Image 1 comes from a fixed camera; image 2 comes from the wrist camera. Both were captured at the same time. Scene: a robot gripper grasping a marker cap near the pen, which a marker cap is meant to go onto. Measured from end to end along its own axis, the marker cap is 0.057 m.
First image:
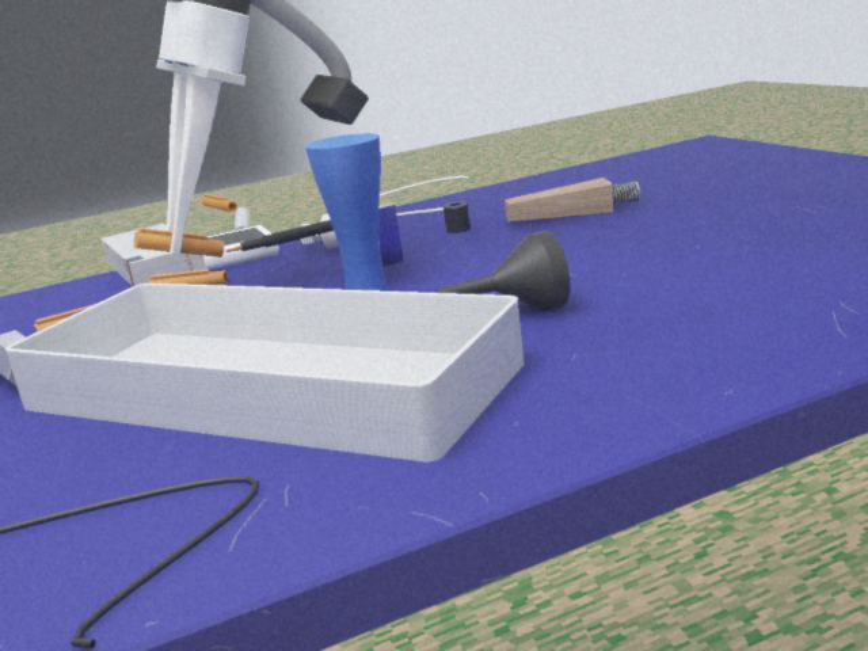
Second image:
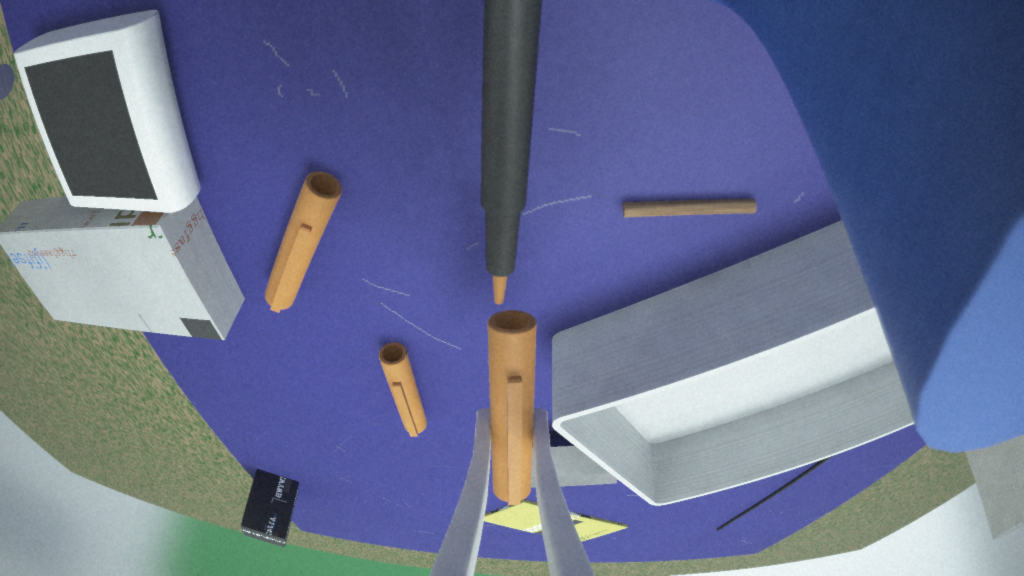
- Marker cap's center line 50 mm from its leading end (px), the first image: [146, 240]
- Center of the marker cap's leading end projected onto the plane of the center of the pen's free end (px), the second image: [512, 311]
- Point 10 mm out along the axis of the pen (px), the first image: [211, 254]
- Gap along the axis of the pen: 3.3 mm
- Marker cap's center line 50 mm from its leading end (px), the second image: [512, 473]
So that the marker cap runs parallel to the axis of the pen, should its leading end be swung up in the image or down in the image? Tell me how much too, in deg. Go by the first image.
Up, 19°
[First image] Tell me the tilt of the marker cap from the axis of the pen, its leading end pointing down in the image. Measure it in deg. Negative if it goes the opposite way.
19
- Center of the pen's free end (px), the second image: [498, 300]
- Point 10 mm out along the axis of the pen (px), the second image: [497, 328]
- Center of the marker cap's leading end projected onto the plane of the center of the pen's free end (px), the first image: [226, 248]
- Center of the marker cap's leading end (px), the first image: [221, 249]
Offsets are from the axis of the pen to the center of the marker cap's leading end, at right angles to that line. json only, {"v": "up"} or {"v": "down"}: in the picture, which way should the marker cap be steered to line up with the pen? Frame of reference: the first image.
{"v": "down"}
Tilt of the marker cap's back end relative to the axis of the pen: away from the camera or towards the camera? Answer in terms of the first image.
Towards
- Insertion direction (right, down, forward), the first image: [0.88, -0.27, 0.40]
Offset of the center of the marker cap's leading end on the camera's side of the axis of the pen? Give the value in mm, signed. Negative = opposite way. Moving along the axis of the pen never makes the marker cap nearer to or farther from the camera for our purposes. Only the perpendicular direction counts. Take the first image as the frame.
3.8
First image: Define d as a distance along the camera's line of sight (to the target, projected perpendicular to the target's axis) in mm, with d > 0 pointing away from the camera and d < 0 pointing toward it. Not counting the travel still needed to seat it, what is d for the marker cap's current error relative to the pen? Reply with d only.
-3.8
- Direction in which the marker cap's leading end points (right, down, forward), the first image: [0.84, 0.06, 0.55]
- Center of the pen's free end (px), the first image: [226, 251]
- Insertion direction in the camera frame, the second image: [0.05, -0.69, -0.72]
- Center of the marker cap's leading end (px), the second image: [512, 320]
